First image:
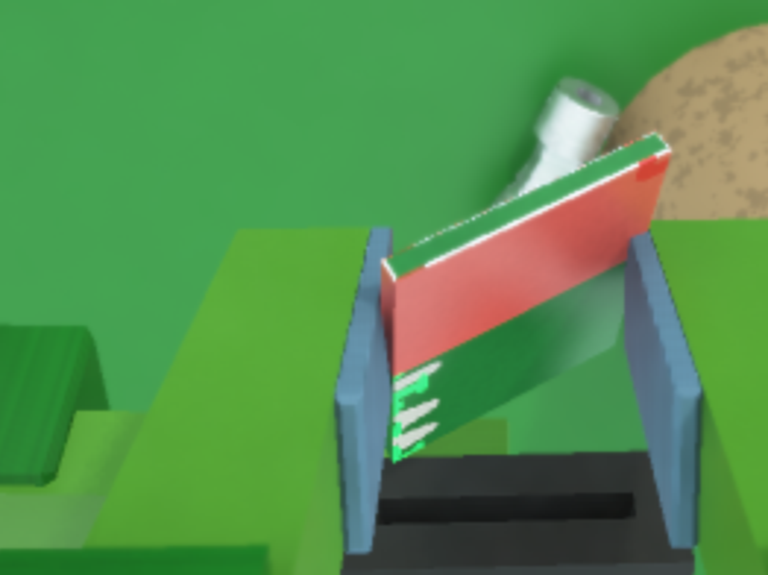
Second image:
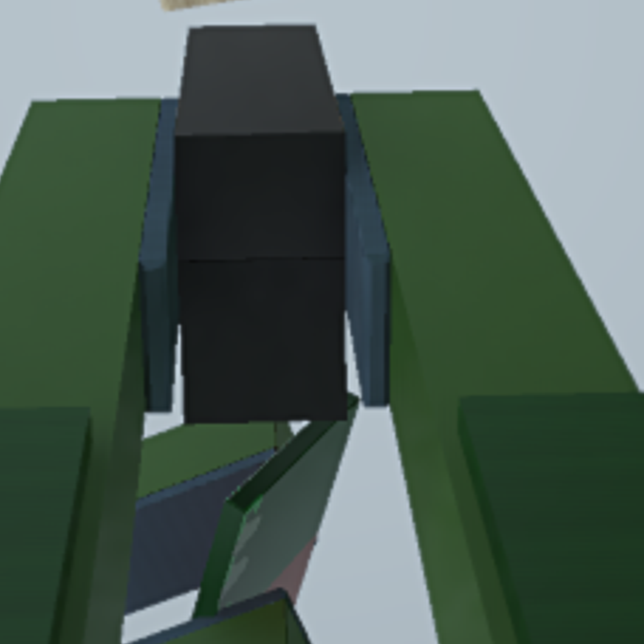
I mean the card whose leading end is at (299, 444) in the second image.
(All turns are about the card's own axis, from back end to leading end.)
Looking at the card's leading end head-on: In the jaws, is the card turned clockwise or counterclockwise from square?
Clockwise
